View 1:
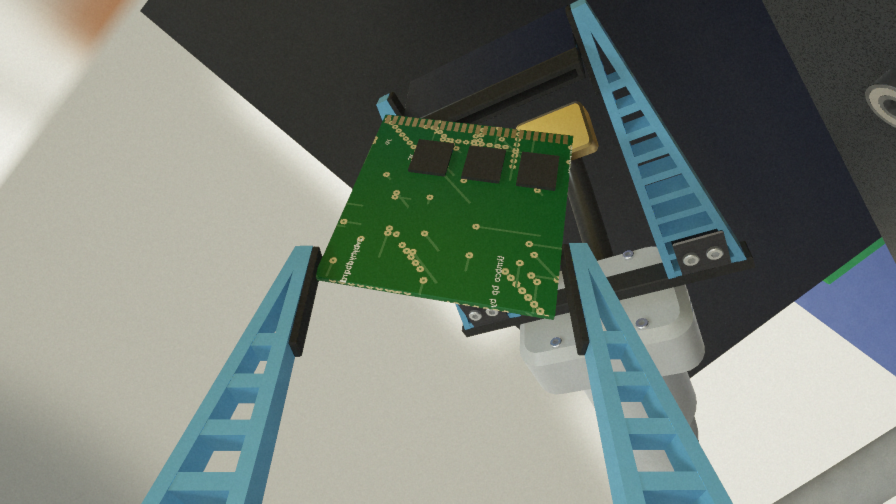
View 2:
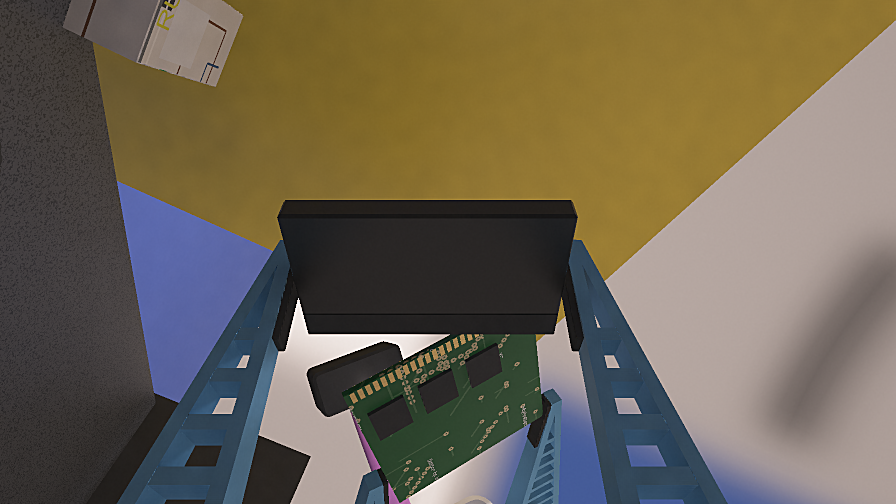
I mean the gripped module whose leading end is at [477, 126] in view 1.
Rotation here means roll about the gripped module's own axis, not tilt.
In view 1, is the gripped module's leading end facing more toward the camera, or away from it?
away

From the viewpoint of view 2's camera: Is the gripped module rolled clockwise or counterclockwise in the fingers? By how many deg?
1° clockwise
